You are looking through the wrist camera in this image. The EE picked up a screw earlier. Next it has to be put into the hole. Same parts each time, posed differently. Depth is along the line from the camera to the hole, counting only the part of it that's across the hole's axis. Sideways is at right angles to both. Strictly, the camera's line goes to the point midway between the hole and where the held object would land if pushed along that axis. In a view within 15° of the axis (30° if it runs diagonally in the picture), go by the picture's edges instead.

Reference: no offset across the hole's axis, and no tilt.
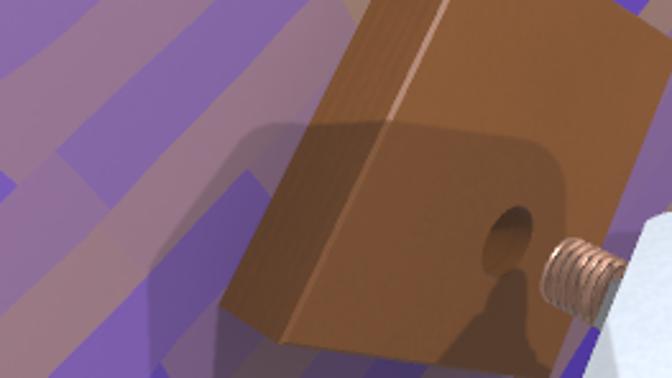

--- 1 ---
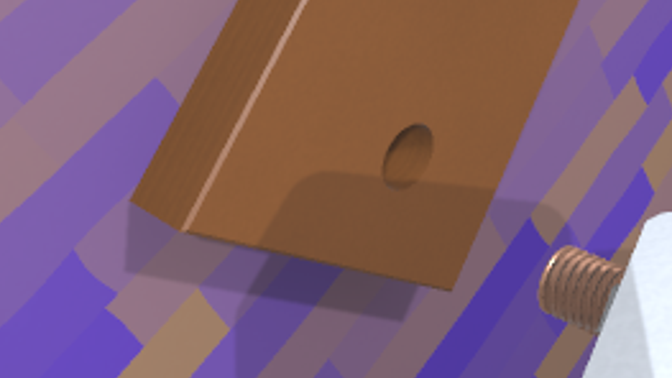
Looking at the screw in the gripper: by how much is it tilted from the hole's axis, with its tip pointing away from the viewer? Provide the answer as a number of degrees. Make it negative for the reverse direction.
-1
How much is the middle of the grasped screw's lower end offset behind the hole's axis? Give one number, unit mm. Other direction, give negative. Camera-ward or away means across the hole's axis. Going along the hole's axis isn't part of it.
-0.2
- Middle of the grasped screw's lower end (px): [557, 278]

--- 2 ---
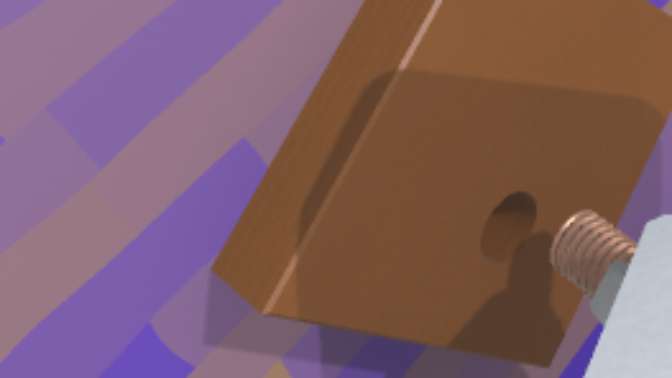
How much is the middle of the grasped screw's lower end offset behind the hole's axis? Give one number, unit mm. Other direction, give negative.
3.2
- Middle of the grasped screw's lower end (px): [573, 239]

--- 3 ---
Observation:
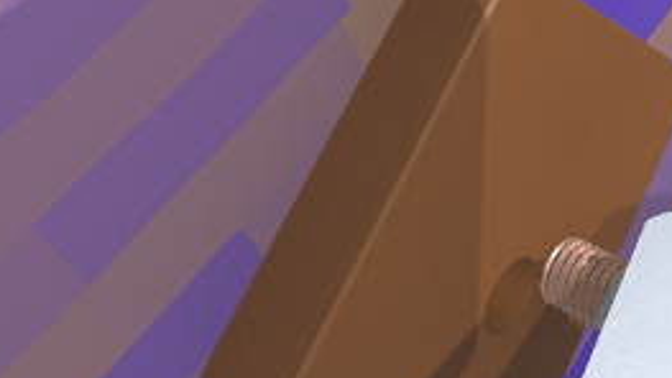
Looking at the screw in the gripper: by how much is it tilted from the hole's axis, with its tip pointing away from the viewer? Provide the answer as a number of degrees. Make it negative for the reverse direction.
5
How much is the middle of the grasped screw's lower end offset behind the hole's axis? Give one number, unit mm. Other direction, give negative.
6.4
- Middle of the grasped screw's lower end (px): [561, 269]

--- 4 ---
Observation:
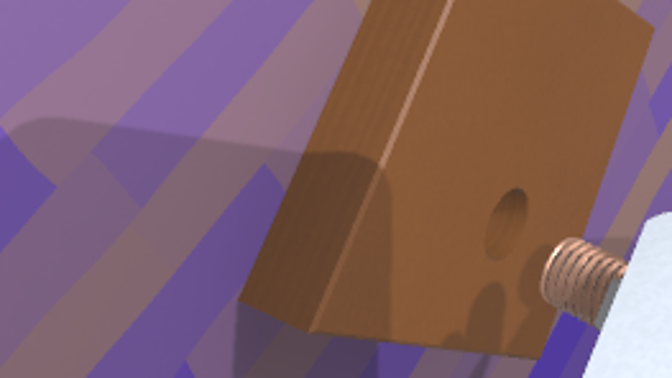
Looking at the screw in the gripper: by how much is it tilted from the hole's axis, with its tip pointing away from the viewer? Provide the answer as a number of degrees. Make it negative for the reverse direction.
5
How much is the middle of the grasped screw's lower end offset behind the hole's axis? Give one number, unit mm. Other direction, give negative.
-2.5
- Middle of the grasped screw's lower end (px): [561, 269]

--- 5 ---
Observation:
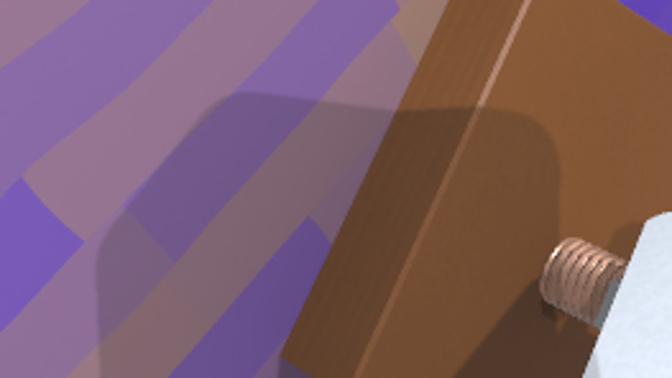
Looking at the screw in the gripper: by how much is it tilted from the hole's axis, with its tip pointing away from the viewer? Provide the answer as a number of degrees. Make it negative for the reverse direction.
0
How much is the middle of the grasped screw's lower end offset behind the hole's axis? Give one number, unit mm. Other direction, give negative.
-2.7
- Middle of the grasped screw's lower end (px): [561, 269]
